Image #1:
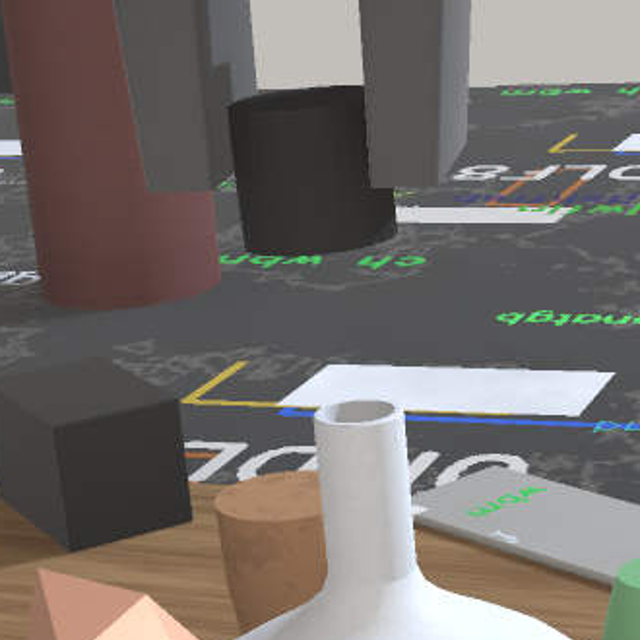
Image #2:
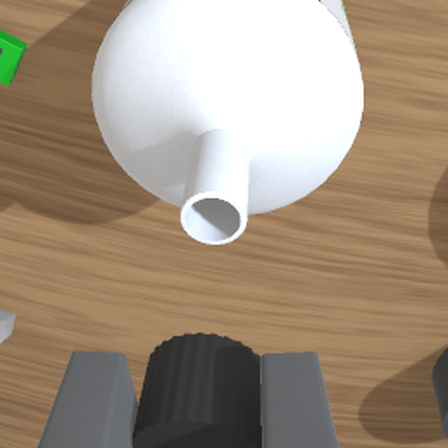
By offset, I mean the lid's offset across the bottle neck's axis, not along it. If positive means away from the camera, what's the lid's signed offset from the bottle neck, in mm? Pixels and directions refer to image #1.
-9.7 mm

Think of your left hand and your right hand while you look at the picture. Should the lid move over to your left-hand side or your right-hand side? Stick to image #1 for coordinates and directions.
It should move over to the right-hand side.

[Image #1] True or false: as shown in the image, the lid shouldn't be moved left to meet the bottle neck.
True

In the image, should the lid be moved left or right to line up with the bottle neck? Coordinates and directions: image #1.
Right
